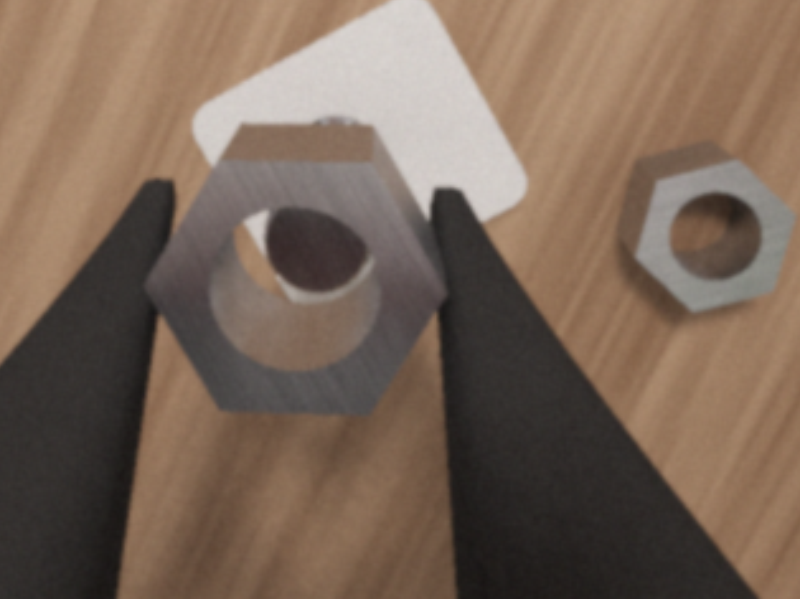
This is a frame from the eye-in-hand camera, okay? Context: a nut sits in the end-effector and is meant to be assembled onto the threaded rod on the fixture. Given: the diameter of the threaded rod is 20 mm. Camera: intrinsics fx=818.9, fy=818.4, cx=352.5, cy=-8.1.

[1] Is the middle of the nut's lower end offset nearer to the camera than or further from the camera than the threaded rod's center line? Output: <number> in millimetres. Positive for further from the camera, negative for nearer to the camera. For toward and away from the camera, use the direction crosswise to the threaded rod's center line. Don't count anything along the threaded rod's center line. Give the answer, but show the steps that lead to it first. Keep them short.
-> Leading end at (307, 233), threaded rod at (316, 242)
Gap along the axis ≈ 28.6 mm
Pushed straight on, it lands at (322, 171)
Its miss has a component of 71.3 px nearer to the camera
Scale that way ≈ 5.47 px/mm
Offset = 71.3 / 5.47 = 13.0 mm
Answer: -13.0

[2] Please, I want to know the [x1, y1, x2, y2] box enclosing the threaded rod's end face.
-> [266, 193, 366, 291]

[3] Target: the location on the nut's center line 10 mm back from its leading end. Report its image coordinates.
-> (300, 264)

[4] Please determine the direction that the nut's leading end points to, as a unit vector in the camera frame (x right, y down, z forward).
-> [0.03, -0.11, 0.99]

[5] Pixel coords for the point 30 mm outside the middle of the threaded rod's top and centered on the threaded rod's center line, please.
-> (298, 326)

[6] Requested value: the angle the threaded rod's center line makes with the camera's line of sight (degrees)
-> 23

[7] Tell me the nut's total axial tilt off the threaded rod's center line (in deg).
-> 1
